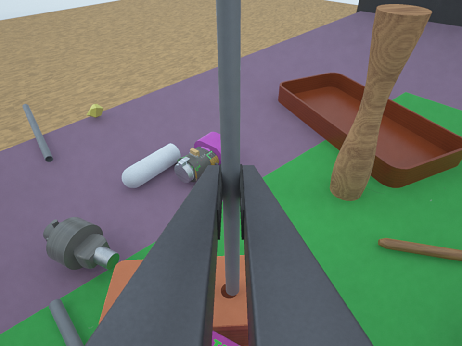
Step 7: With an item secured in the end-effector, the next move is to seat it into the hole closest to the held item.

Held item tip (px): x=232, y=289
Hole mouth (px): x=229, y=290
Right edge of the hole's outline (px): x=237, y=290
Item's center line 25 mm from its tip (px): x=232, y=257
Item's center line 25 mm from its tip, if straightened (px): x=232, y=262
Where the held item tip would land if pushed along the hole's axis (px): x=232, y=291
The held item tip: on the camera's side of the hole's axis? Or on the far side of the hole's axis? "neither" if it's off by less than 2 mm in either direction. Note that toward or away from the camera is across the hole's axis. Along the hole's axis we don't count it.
neither
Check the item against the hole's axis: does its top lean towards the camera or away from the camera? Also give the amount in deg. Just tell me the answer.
7 deg away
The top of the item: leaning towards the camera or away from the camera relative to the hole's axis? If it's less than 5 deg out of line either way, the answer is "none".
Away
